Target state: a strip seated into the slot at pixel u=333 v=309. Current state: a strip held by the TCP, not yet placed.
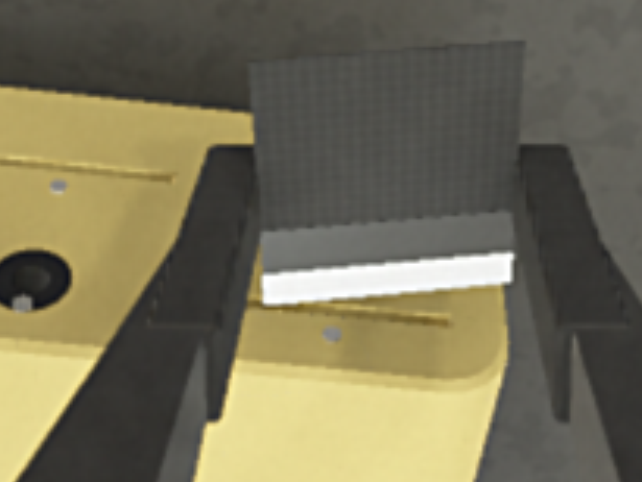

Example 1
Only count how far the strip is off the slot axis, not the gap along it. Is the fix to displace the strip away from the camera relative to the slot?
Yes
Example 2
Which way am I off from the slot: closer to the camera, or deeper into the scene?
Closer to the camera.
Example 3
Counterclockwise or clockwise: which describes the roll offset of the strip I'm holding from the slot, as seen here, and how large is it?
Counterclockwise, 6.8°.
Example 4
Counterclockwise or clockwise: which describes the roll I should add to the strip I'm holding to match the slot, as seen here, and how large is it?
Clockwise, 6.8°.
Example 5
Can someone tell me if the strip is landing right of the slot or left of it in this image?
It's landing right of it.
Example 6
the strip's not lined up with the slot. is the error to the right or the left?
to the right
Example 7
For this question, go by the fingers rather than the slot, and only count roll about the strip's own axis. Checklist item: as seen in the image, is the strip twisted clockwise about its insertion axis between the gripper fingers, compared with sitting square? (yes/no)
No
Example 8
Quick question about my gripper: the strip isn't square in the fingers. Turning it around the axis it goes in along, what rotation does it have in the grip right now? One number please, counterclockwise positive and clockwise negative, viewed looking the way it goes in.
6.8°
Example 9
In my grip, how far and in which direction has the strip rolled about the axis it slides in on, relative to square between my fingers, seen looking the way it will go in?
6.8° counterclockwise
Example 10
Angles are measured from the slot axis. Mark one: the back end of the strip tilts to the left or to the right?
left
